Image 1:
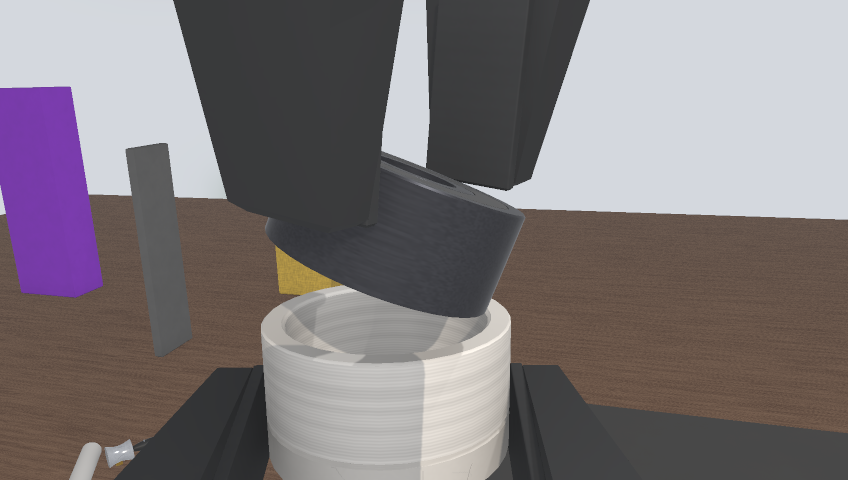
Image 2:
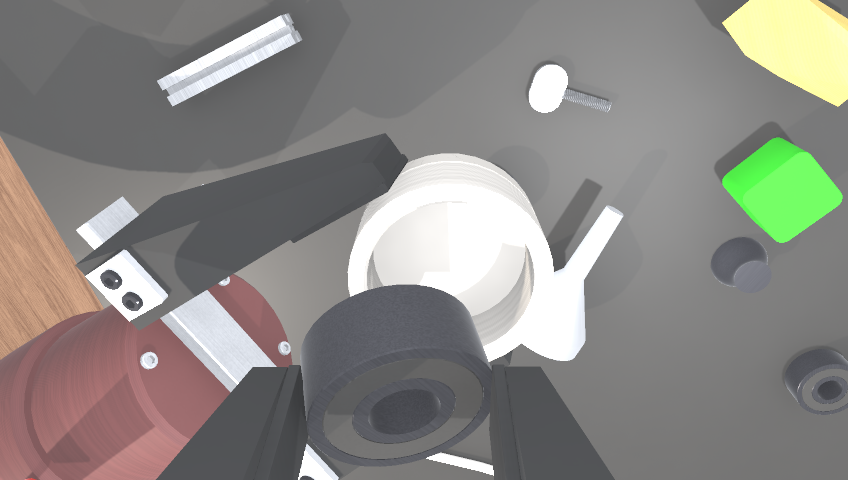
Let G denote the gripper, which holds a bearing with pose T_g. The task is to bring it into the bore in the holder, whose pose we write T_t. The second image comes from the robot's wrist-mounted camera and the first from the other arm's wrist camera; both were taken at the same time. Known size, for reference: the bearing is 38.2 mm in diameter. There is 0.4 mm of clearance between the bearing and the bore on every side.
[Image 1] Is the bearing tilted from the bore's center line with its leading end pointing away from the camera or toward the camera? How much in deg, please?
0 degrees
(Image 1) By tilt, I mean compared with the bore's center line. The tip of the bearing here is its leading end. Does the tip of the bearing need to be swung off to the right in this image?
Yes.
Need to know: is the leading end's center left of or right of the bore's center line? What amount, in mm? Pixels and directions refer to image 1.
1.3 mm left
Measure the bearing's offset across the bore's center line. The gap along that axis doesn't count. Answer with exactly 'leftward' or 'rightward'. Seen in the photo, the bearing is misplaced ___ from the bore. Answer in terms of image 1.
leftward
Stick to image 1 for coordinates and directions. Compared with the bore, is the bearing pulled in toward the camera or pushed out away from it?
Pulled in
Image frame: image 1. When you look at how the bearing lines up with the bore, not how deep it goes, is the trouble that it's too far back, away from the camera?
No
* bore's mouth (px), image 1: (387, 314)
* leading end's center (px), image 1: (378, 264)
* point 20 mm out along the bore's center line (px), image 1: (384, 213)
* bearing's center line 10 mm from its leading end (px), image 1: (400, 208)
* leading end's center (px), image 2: (389, 348)
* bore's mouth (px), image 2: (450, 282)
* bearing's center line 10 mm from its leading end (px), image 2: (398, 385)
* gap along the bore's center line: 14.2 mm
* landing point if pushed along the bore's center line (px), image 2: (393, 316)
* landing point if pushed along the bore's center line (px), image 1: (380, 345)
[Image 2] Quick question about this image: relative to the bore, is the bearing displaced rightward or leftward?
It's displaced leftward.
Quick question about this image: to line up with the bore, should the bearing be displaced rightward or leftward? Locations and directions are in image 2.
It should be displaced rightward.
